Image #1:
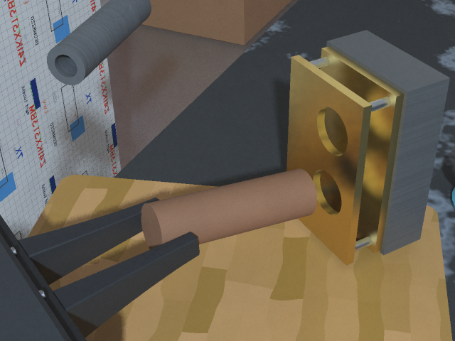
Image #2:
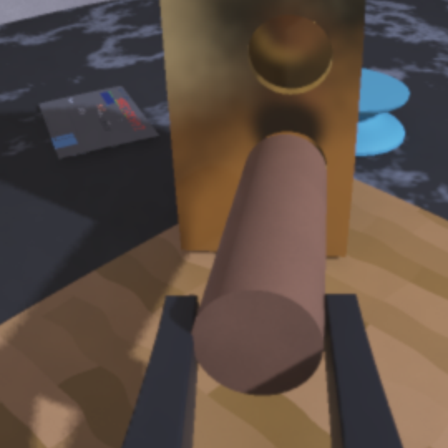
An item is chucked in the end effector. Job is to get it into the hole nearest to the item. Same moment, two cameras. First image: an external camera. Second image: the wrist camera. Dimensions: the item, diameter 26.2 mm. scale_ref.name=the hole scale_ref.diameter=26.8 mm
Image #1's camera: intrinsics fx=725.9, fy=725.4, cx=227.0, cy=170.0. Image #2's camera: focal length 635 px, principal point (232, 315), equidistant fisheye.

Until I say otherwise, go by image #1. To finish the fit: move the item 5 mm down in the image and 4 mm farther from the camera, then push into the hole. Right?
No. Swing the item's back end 6° down in the image and 4° farther from the camera, pivoting on its tip. Then make that move, and slide it straight in.
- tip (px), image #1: (303, 192)
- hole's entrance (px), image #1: (326, 192)
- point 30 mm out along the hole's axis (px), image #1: (281, 209)
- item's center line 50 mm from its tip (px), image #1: (222, 211)
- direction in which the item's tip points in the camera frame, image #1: [0.88, -0.19, 0.44]
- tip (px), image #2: (285, 173)
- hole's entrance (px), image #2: (288, 167)
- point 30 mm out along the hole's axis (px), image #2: (284, 213)
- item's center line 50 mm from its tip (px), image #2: (273, 248)
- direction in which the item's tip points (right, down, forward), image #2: [0.13, -0.57, 0.81]
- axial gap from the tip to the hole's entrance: 16 mm
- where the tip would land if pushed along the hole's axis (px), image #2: (287, 150)
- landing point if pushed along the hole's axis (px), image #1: (327, 183)
